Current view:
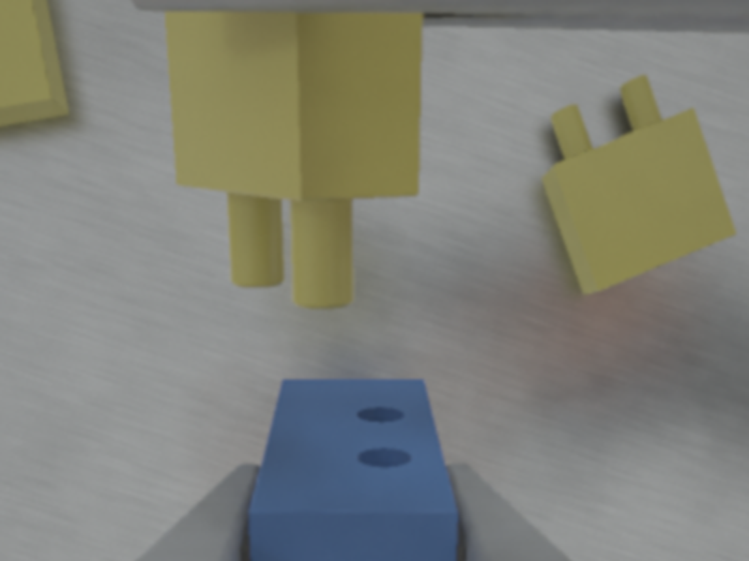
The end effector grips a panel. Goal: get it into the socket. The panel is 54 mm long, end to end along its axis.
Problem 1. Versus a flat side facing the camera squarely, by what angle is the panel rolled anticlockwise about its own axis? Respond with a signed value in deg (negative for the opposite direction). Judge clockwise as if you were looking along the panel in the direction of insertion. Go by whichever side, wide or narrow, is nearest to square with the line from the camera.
26

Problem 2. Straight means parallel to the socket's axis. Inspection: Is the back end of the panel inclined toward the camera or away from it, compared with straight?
The back end is inclined 2° away from the camera.

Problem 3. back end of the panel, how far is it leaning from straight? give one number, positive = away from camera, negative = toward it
+2°

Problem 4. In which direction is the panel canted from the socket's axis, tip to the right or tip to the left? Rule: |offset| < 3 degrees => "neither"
neither

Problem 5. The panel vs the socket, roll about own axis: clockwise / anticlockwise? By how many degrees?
30 degrees anticlockwise

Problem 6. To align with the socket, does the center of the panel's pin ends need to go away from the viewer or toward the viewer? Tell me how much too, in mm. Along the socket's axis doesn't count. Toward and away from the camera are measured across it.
10.6 mm away
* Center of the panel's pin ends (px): x=288, y=294
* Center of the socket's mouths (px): x=382, y=434
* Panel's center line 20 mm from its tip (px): x=284, y=154
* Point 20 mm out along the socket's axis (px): x=383, y=320
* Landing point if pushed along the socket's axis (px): x=292, y=457
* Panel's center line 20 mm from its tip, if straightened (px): x=284, y=154
